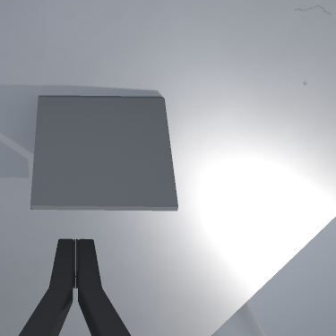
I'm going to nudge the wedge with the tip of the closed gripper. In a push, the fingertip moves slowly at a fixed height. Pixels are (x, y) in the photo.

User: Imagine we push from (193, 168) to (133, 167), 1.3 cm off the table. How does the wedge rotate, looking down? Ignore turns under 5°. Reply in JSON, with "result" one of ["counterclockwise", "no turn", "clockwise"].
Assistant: {"result": "clockwise"}
